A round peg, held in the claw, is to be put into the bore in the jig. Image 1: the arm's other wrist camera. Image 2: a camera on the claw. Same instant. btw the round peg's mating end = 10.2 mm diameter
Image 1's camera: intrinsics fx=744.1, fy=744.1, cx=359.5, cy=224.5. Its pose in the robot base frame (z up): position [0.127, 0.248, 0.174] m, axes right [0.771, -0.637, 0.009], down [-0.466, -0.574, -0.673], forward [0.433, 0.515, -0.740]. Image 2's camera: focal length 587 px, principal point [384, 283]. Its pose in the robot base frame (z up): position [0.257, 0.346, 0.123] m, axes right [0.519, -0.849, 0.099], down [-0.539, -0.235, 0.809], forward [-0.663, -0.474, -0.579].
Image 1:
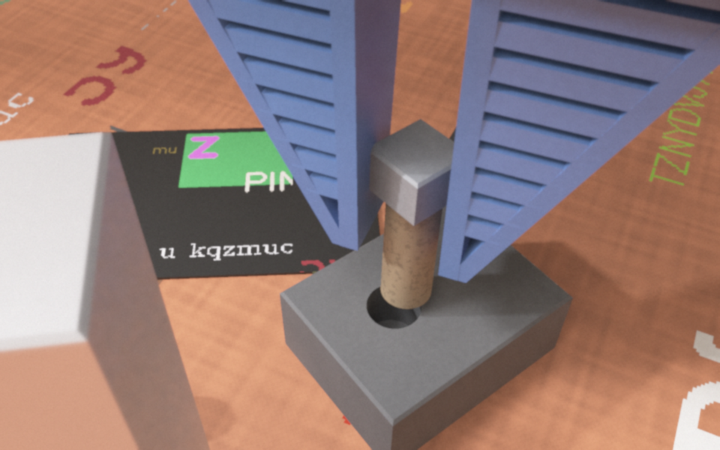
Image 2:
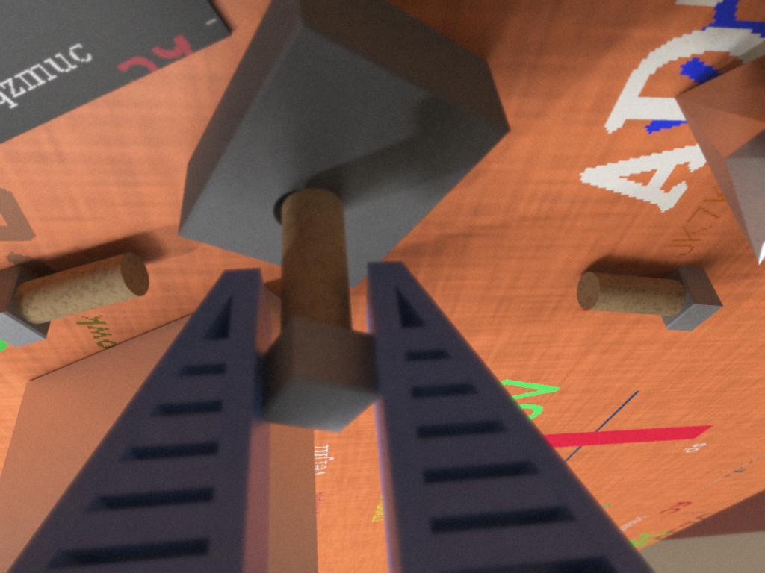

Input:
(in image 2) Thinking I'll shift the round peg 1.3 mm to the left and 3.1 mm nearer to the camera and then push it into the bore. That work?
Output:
No. That move goes the wrong way. Tilt the round peg's tail end 2° further from the camera, pivoting on its tip. Shift the round peg 1.3 mm to the left and 3.1 mm further from the camera. Then slide it straight in.
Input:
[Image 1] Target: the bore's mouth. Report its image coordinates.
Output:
[393, 305]
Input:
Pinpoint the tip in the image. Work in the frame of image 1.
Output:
[405, 288]
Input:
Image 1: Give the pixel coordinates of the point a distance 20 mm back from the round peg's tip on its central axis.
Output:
[412, 218]
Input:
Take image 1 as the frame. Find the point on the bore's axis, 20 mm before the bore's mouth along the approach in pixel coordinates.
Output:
[398, 240]
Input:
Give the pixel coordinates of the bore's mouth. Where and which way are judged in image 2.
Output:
[305, 211]
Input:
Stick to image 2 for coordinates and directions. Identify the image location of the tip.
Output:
[313, 210]
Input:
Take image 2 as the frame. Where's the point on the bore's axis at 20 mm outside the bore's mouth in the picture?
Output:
[308, 307]
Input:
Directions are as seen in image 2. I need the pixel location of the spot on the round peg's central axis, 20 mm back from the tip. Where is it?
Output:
[316, 307]
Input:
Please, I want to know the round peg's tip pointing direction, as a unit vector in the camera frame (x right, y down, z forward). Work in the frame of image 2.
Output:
[-0.10, -0.79, 0.61]
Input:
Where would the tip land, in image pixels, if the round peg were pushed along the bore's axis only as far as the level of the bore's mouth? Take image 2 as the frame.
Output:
[312, 199]
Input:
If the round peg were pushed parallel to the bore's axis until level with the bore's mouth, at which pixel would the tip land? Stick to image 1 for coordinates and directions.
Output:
[405, 296]
